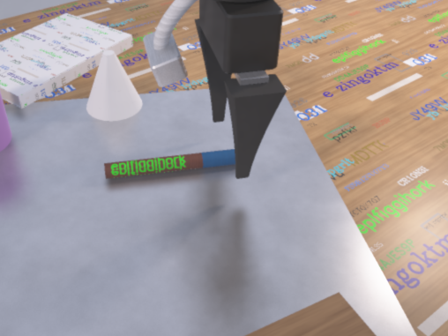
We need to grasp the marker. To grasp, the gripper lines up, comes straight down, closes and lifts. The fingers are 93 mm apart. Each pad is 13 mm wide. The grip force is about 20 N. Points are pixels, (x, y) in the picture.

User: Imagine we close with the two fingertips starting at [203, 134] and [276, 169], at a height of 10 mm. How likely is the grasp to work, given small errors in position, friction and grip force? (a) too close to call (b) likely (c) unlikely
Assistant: c
